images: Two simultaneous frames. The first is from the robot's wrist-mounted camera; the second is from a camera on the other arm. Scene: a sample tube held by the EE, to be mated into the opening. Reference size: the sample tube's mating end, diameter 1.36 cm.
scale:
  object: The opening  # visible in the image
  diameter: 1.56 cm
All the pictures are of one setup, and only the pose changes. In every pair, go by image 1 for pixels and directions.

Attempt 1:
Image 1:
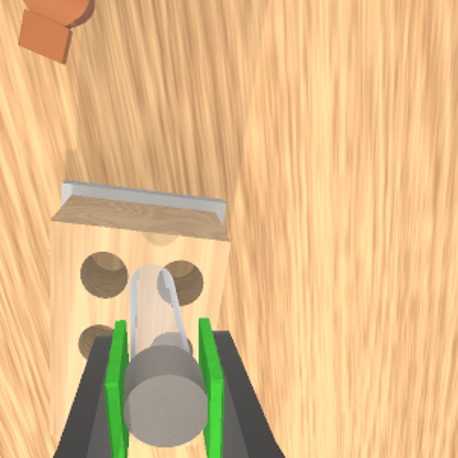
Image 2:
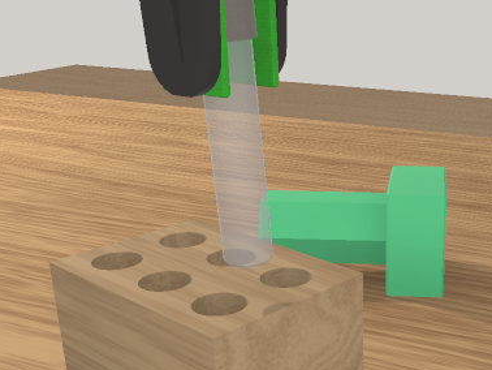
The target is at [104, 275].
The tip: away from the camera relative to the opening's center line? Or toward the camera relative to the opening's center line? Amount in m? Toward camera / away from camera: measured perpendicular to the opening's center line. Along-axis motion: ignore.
0.0032 m toward

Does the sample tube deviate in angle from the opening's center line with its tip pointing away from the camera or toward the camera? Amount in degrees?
1° toward

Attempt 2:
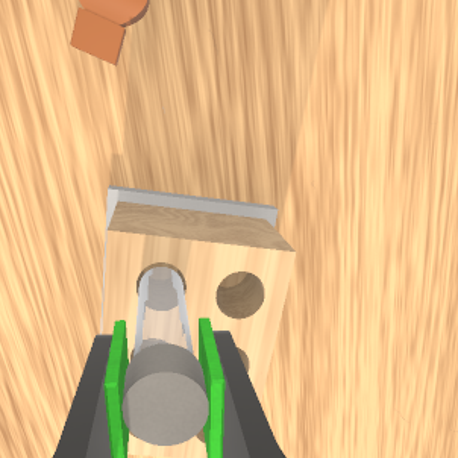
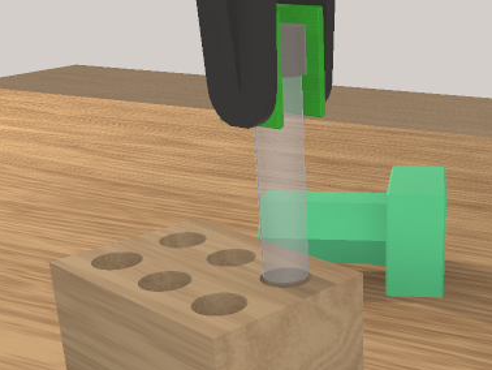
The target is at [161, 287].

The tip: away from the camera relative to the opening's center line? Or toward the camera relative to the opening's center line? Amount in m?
0.0000 m

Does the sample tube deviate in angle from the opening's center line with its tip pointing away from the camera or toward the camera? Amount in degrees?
0°

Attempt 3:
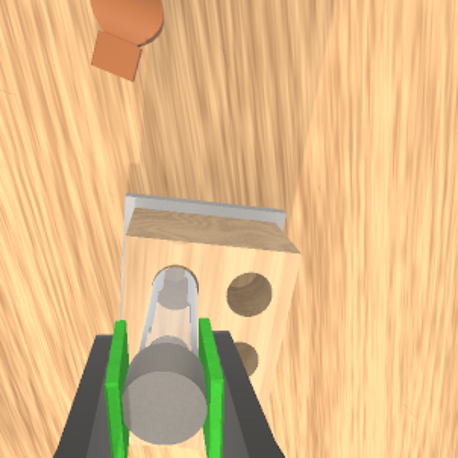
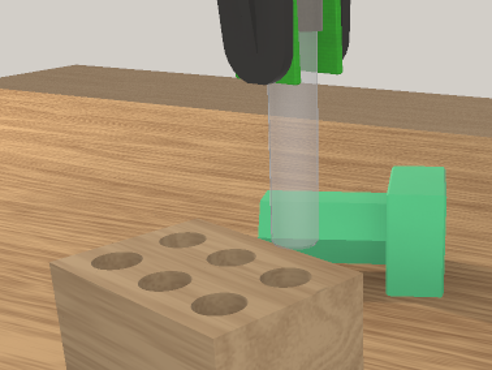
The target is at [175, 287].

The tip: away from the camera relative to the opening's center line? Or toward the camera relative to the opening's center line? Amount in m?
0.0038 m toward

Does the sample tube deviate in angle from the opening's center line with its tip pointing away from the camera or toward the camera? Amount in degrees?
0°

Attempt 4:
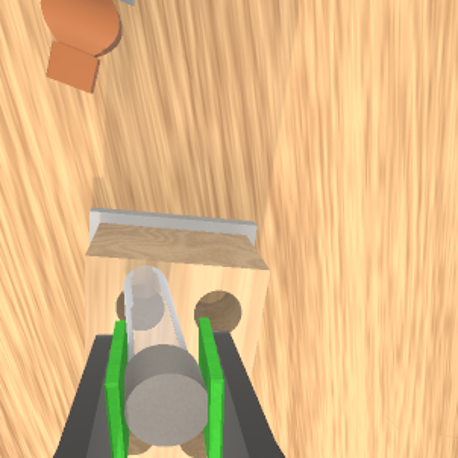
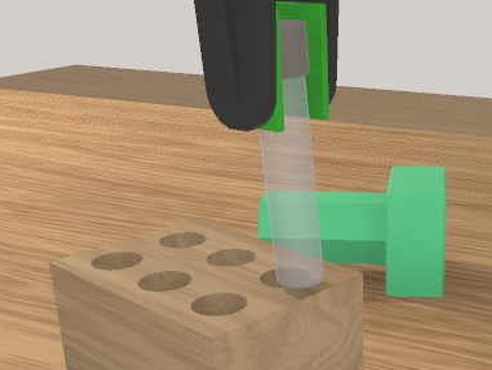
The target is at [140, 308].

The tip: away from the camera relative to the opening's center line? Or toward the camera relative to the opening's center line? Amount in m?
0.0078 m toward

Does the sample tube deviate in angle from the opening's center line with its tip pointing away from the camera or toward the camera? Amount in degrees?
1° toward
